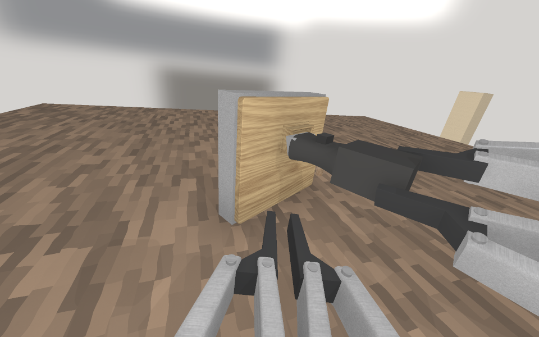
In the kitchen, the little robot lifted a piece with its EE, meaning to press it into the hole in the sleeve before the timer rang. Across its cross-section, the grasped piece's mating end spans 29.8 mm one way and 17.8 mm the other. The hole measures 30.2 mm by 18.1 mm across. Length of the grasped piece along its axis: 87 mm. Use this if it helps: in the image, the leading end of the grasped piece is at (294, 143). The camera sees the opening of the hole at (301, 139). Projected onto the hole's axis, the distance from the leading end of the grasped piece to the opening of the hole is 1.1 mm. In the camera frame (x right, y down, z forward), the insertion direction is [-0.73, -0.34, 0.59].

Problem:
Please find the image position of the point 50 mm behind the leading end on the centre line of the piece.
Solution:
(351, 162)
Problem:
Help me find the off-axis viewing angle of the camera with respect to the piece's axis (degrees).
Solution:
58°
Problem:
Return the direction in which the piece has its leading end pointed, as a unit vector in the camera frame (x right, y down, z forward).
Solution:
[-0.73, -0.34, 0.59]
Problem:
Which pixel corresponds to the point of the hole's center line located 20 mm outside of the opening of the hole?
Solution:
(321, 145)
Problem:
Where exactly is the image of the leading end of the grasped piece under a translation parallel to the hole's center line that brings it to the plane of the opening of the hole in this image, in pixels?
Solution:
(293, 143)
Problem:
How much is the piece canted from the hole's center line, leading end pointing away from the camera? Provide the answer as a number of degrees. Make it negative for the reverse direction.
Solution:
0
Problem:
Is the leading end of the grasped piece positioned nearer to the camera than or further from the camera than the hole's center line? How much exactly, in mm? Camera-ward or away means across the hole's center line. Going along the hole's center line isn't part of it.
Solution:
Nearer, 11 mm
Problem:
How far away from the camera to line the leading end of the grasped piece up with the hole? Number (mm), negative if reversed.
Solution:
11
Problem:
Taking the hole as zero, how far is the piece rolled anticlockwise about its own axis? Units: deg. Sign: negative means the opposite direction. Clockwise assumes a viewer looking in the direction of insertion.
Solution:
-1
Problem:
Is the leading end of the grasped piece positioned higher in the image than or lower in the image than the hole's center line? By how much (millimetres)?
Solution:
Lower, 5 mm
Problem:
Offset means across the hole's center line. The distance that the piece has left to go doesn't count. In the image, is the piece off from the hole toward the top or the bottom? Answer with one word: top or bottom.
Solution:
bottom
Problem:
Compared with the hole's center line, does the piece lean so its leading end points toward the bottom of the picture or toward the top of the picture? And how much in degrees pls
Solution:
0°
